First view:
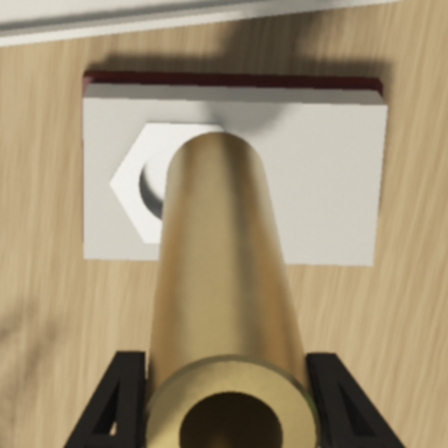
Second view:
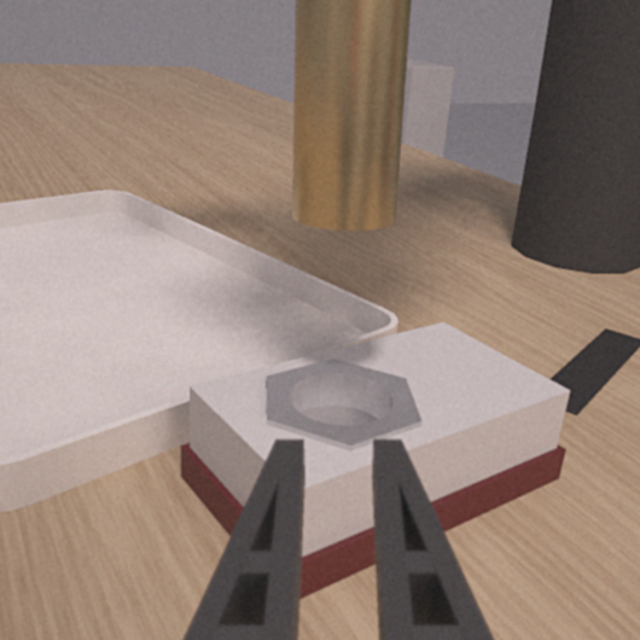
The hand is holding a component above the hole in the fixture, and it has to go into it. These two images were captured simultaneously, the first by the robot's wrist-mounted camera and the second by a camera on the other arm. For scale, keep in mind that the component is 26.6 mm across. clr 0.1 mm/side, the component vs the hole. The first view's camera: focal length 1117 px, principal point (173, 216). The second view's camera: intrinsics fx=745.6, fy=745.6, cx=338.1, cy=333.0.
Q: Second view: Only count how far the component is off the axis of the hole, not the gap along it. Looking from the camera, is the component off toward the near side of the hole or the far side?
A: Far side
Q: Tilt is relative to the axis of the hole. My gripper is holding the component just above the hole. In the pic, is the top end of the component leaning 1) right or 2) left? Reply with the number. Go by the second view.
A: 2
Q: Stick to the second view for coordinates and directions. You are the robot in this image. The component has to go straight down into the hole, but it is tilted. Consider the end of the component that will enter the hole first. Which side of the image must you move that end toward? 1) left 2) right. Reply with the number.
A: 1
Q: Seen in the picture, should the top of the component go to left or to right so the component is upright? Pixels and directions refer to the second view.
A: right
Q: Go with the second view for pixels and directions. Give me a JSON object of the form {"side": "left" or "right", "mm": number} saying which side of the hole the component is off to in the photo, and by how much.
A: {"side": "left", "mm": 3.1}
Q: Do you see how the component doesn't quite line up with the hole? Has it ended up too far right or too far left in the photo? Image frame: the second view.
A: It's ended up too far left.
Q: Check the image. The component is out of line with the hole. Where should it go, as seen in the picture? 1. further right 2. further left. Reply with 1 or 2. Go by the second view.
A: 1
